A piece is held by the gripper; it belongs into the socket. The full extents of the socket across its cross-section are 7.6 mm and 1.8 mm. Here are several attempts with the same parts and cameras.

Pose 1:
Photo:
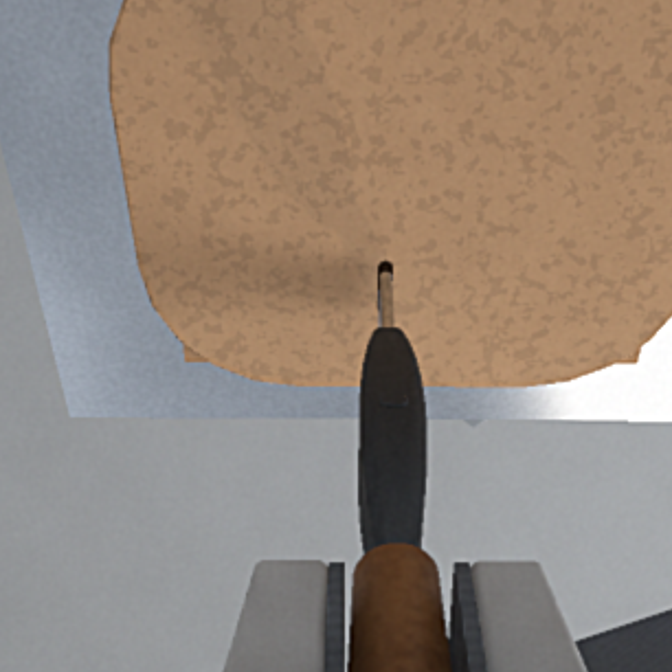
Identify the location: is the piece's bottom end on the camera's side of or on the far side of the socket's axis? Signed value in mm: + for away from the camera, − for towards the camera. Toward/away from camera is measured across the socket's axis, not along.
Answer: 0
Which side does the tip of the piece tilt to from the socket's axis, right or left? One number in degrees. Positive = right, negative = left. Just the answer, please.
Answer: 0
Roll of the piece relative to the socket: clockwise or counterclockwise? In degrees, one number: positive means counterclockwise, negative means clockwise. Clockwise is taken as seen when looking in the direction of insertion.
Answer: 0
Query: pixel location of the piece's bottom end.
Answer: (385, 296)

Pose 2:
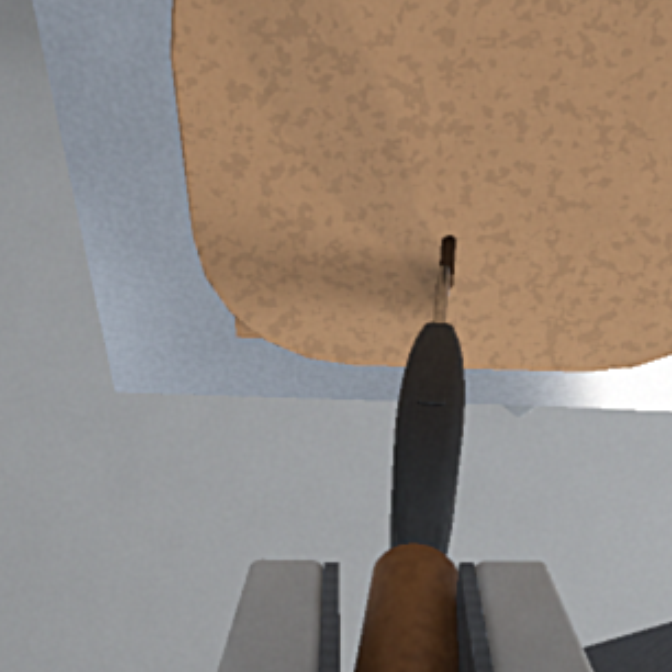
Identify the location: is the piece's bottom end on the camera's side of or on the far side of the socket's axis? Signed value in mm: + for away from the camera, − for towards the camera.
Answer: 3
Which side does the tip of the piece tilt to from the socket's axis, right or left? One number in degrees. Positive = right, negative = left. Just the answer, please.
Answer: 4
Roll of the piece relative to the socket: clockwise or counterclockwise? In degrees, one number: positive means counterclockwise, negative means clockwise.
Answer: 0
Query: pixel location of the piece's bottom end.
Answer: (442, 289)

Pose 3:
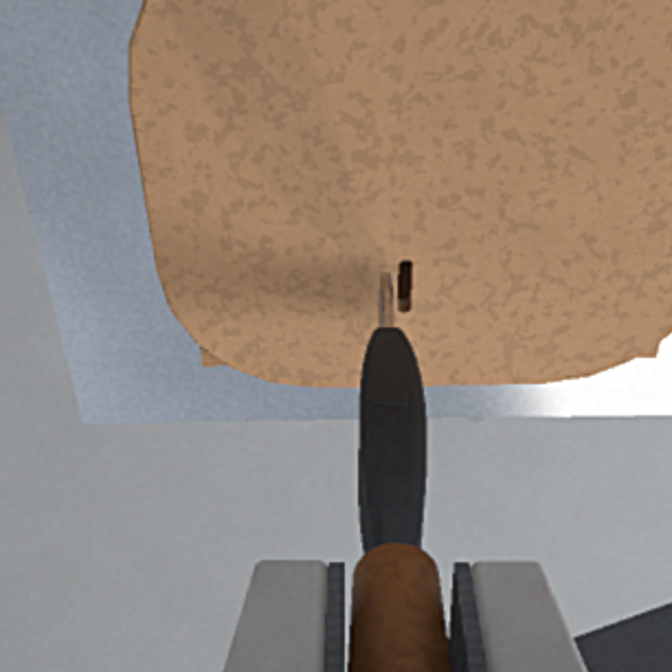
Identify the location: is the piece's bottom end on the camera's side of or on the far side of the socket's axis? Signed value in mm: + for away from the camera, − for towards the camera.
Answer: 0
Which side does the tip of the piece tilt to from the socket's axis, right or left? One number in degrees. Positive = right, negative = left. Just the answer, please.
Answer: 1
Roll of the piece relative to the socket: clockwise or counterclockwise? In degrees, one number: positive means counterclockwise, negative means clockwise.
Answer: 0
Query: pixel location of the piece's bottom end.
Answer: (385, 296)

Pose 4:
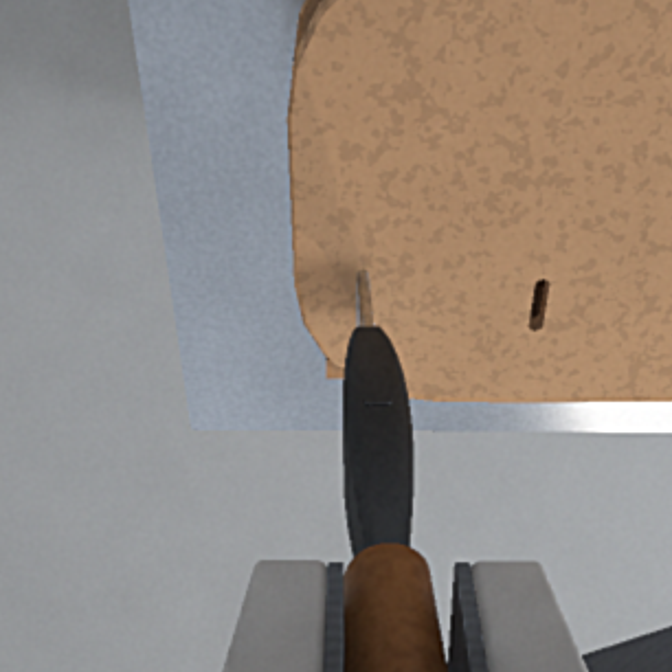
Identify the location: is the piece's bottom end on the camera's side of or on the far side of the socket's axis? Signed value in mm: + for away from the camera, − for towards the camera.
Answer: -6
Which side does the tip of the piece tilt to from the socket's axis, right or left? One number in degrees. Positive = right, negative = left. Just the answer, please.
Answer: -3
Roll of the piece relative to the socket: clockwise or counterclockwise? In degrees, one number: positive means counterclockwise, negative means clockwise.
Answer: 0
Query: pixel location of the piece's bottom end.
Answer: (362, 294)

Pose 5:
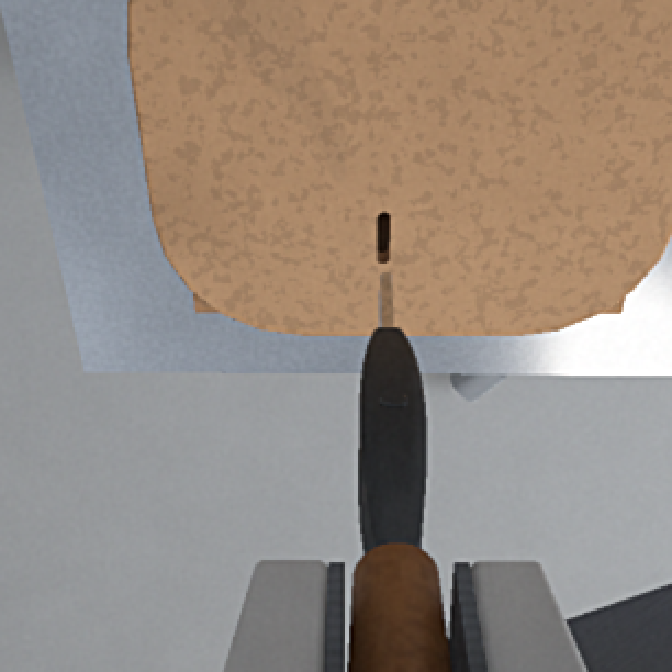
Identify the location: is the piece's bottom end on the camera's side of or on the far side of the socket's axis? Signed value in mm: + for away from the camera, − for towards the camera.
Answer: 0
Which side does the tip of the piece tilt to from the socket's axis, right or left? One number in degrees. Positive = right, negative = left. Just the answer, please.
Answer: 0
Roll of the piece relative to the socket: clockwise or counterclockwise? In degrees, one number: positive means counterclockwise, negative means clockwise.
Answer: 0
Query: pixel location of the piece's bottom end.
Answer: (385, 296)
